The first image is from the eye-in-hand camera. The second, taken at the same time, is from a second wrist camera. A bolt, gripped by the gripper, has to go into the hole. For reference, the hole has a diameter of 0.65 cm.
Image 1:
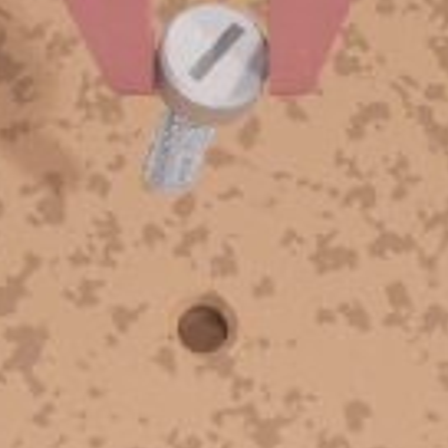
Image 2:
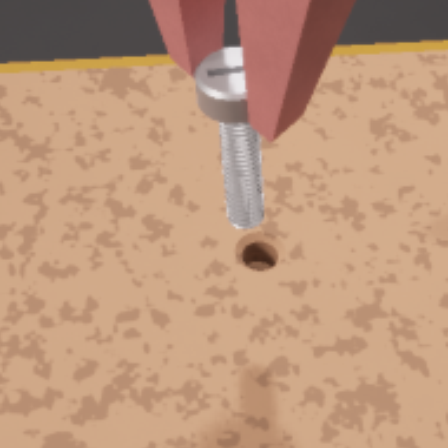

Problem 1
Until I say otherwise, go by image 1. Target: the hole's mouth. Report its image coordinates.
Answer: [203, 326]

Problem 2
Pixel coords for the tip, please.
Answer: [167, 170]

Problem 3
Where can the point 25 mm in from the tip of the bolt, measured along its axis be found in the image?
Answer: [210, 65]

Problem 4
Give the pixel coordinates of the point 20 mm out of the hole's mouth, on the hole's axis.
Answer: [210, 265]

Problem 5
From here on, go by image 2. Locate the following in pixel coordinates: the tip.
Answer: [246, 217]

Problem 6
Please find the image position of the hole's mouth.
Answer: [260, 251]

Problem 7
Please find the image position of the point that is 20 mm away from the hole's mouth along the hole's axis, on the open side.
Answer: [268, 174]

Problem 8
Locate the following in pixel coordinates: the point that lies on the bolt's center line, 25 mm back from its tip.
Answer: [236, 86]

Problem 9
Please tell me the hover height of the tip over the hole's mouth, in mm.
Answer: 22 mm

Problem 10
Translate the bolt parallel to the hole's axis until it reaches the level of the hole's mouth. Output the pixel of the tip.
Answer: [239, 301]

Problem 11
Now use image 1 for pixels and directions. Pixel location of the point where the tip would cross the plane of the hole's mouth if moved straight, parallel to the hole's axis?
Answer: [163, 246]

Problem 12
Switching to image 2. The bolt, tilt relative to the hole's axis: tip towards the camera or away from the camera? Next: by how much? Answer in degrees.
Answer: towards, 6.0 degrees

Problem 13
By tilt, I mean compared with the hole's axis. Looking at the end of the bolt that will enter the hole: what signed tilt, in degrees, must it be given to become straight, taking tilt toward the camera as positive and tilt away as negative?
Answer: -6.0°

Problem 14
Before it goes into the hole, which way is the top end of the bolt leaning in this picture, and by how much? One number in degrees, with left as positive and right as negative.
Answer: 6.7°

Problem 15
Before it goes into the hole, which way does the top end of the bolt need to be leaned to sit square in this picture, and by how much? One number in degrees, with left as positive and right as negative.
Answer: -6.7°

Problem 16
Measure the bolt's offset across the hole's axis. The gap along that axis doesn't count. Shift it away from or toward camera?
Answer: Away

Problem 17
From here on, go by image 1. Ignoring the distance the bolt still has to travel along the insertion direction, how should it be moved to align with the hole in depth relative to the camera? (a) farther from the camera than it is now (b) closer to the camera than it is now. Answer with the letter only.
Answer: b

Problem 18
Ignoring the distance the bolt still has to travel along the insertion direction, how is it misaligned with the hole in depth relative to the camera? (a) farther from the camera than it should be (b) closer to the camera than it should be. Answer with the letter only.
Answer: a
